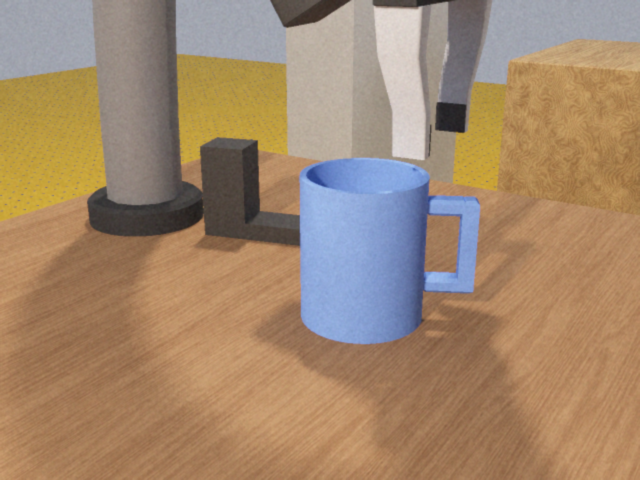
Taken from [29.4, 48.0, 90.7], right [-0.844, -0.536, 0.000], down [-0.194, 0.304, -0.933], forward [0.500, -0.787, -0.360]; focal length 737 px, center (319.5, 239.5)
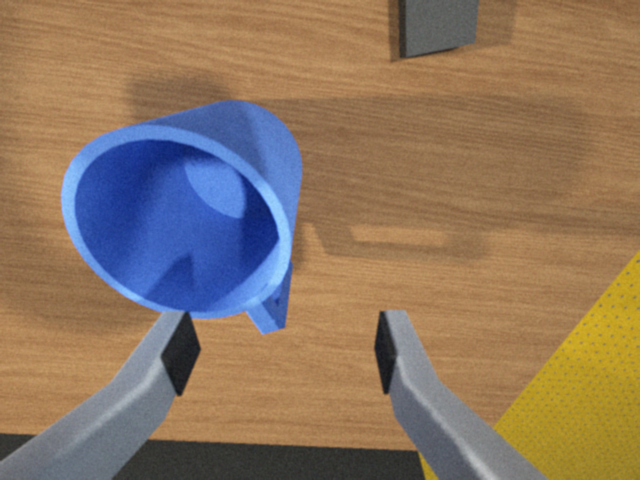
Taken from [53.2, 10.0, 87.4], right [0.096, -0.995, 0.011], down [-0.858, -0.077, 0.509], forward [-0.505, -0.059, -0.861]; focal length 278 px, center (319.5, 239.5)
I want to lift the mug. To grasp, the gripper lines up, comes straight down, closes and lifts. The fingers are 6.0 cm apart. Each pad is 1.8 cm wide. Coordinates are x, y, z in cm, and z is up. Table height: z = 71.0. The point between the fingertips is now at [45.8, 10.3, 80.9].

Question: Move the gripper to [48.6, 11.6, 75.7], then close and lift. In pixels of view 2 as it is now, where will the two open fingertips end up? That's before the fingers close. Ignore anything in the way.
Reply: [203, 191] and [339, 191]

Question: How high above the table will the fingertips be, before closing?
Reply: 4.7 cm

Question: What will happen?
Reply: It's held firmly, and lifts cleanly.

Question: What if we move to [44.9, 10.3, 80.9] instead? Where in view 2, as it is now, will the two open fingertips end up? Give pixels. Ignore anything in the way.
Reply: [199, 348] and [371, 347]

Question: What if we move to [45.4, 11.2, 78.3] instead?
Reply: [198, 287] and [342, 286]

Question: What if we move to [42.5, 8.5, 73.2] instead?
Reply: [278, 272] and [372, 272]

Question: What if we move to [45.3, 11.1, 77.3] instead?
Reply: [210, 275] and [342, 274]

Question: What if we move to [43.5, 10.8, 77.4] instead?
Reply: [218, 307] and [343, 306]

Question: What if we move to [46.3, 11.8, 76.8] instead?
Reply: [195, 249] and [329, 249]
